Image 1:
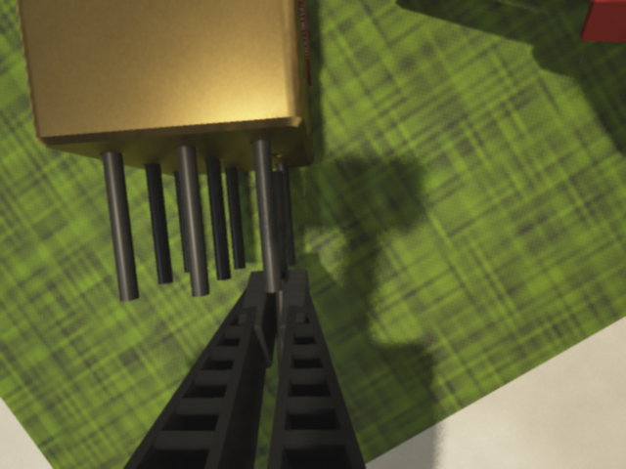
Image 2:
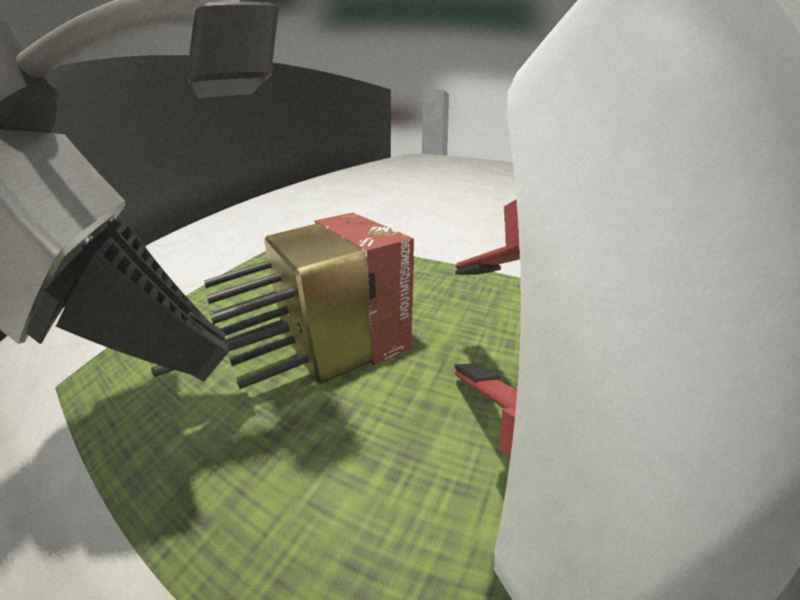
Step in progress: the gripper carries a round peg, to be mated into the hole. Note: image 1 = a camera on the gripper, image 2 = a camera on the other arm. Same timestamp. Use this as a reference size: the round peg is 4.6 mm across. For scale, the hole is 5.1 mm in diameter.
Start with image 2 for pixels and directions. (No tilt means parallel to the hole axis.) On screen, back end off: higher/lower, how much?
Higher, 2°
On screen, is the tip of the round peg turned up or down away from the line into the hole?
down
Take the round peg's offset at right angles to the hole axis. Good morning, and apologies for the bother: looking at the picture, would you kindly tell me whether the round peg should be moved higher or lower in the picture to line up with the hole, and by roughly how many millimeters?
Lower, by 2 mm
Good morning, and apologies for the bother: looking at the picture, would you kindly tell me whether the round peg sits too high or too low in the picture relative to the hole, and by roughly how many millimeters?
Too high, by 2 mm
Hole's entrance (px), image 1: [273, 155]
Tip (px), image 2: [288, 326]
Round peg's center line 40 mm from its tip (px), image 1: [281, 300]
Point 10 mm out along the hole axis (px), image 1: [276, 187]
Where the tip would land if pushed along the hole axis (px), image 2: [298, 322]
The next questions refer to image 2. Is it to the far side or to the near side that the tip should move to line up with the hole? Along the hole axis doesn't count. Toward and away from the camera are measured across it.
Far side
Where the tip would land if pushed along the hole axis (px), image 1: [273, 153]
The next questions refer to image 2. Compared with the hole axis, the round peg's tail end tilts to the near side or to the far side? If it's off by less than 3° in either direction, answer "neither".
neither
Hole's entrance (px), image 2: [299, 327]
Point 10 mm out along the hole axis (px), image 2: [280, 334]
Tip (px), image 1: [275, 171]
